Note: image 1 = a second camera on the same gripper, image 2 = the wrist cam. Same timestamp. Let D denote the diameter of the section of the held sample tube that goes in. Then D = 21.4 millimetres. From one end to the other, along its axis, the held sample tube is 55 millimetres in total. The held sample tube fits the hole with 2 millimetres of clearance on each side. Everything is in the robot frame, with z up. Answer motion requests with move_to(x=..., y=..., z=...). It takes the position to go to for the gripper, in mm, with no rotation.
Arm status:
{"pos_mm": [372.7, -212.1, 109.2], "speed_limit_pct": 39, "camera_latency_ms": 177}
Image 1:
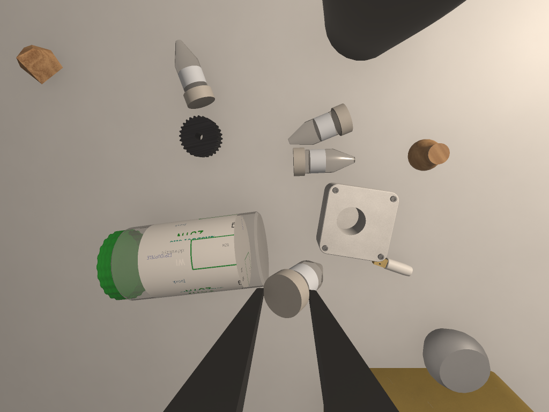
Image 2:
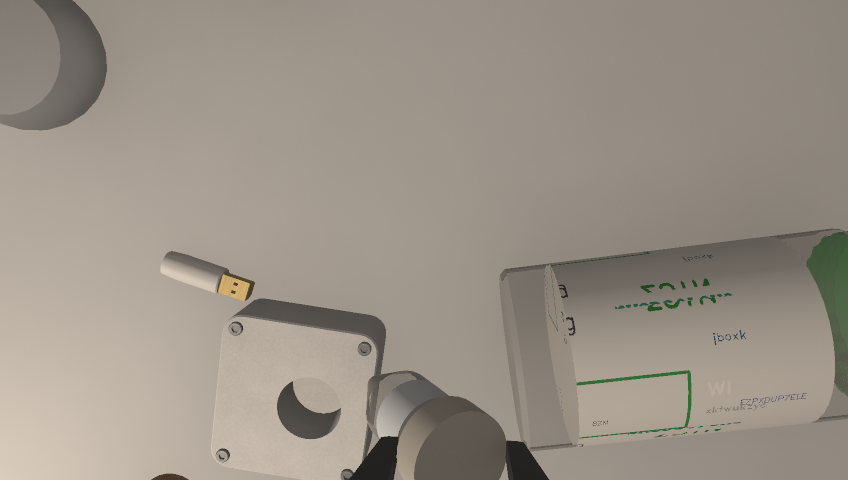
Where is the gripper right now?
[372.7, -212.1, 109.2]
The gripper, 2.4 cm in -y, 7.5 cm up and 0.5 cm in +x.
move_to(x=377.7, y=-236.1, z=184.2)
